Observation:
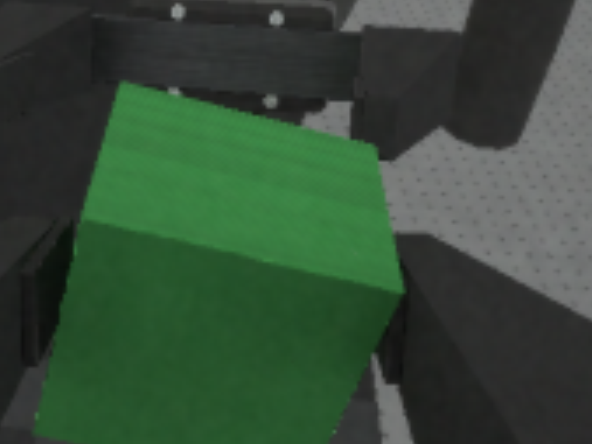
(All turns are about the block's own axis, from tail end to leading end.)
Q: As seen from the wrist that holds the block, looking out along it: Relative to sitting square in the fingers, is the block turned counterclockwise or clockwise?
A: clockwise
